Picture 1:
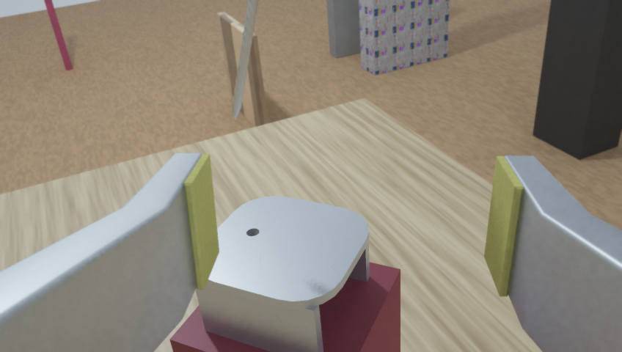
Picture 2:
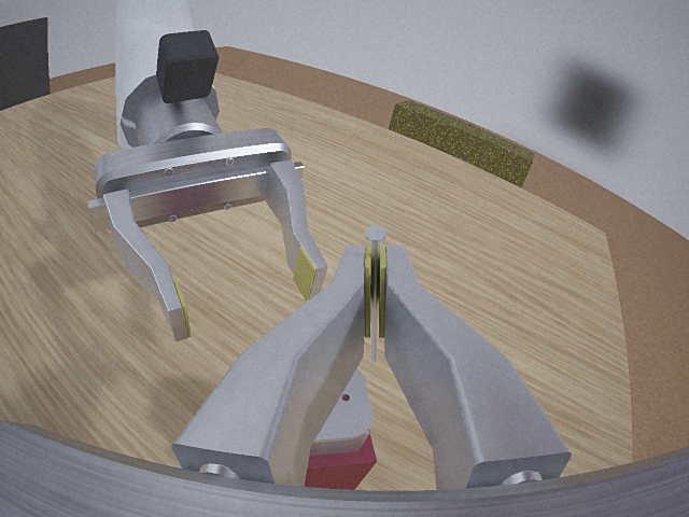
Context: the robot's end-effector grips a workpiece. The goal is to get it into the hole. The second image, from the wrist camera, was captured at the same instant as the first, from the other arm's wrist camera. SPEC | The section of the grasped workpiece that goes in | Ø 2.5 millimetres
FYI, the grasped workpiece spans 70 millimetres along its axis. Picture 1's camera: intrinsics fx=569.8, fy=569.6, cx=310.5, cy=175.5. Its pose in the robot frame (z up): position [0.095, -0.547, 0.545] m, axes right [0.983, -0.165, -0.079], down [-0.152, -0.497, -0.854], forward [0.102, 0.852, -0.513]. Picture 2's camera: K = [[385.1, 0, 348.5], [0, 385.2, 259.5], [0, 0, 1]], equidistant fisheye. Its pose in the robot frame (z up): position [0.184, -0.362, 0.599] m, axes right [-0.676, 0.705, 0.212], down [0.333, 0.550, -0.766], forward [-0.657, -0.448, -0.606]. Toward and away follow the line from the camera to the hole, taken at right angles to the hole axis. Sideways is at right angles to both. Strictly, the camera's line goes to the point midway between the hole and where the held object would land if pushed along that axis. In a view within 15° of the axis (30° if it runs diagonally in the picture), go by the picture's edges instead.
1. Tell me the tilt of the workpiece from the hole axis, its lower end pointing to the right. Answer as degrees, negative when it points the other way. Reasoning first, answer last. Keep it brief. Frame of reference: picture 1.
Lower end at (234, 119)
30 mm back along its center line: (251, 16)
If it were straight, that would be at (217, 12)
The difference has a component of 32.9 px to the right
At about 3.97 px/mm, that's 32.9 / 3.97 = 8.3 mm
Its top leans asin(8.3 / 30) = 16° that way, so its lower end points to the left
=> -16

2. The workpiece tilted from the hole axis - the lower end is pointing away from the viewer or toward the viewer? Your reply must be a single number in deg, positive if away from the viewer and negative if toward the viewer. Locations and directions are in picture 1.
5

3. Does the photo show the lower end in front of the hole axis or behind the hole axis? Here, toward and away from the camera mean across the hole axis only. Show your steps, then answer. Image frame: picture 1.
Picture 1: lower end at (234, 119), hole at (252, 232)
Picture 2: lower end at (373, 362), hole at (345, 397)
Let g be the gap along the axis, d the offset away from picture 1's camera, and s the offset to the right in picture 1
s ≈ 0.0 mm
In picture 1 it looks 31.9 mm out along the axis: 0.81 g + 0.58 d = 31.9
In picture 2 it looks 5.1 mm across the axis (right is positive): 0.91 d - 0.41 s = 5.1
Solving: g = 35.4 mm, d = 5.6 mm
=> behind
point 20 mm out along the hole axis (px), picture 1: (243, 176)
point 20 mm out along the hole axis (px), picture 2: (355, 374)
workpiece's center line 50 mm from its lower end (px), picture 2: (375, 282)
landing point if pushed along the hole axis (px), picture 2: (354, 405)
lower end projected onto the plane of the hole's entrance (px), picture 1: (251, 221)

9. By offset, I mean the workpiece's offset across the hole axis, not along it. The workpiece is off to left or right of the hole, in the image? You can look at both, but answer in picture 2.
Right
